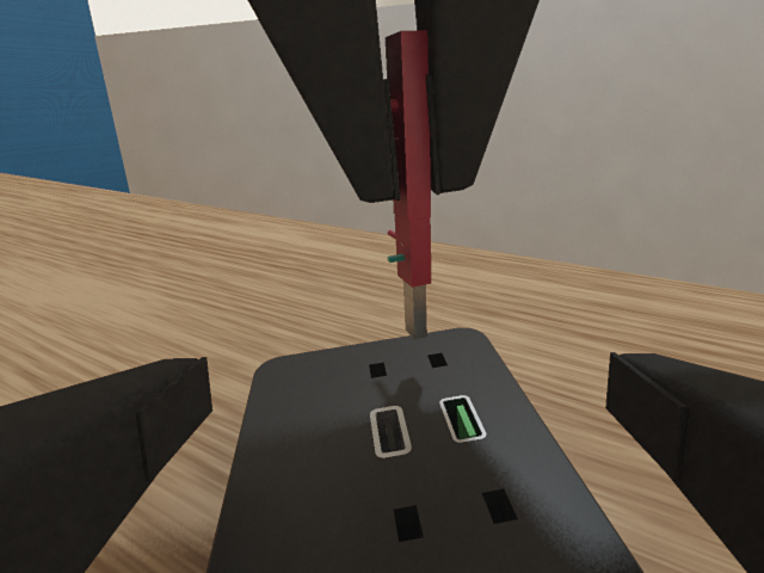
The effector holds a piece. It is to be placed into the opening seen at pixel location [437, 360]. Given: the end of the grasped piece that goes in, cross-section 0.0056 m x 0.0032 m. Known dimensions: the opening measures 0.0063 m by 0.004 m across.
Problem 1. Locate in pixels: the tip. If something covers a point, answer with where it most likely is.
[416, 333]

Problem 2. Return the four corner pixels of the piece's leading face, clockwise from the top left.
[405, 330], [417, 327], [427, 337], [414, 340]

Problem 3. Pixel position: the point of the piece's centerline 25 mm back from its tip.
[412, 231]

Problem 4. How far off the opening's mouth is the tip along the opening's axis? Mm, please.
10.4 mm

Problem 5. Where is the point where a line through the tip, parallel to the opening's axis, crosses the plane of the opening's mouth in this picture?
[419, 370]

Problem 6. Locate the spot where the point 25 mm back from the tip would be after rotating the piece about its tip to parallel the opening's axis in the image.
[406, 232]

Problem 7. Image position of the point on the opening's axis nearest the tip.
[434, 324]

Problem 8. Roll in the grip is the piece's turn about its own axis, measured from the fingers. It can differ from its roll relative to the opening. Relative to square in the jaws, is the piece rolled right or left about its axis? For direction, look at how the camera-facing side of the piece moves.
Right

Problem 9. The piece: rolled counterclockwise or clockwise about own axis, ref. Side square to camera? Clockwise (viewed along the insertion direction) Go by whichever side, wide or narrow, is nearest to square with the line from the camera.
Counterclockwise

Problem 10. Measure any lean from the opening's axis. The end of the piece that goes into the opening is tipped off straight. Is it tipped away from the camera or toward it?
toward

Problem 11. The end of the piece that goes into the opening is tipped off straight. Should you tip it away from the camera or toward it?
away

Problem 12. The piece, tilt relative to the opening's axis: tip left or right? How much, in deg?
3° left

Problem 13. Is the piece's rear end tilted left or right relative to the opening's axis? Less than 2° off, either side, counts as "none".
Right

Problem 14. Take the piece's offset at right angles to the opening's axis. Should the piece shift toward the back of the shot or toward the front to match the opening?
Toward the back
